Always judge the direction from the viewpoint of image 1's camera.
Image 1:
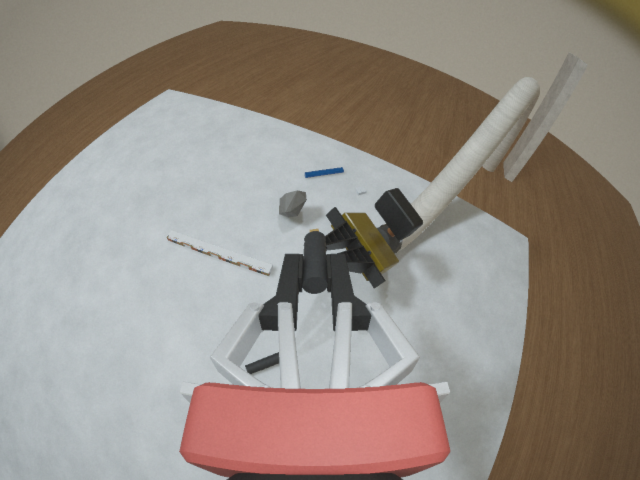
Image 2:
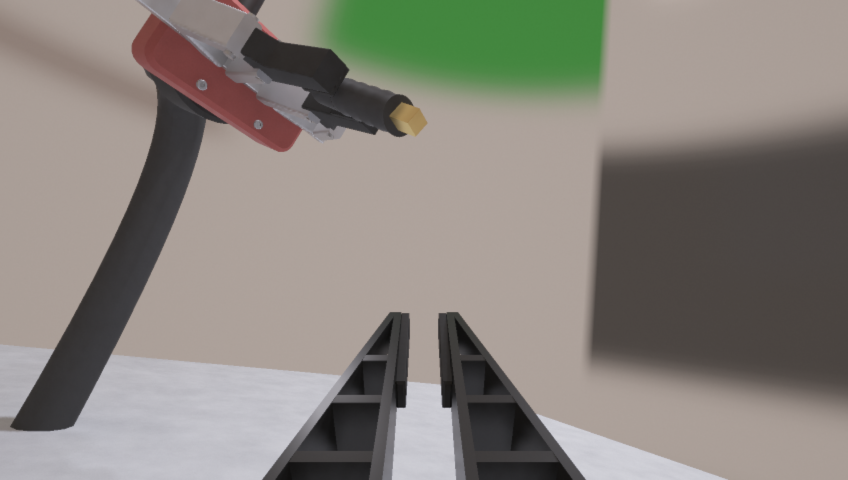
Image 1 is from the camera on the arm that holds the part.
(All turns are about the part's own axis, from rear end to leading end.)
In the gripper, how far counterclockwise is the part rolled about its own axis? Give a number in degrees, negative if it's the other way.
10

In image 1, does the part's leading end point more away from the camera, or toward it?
Away
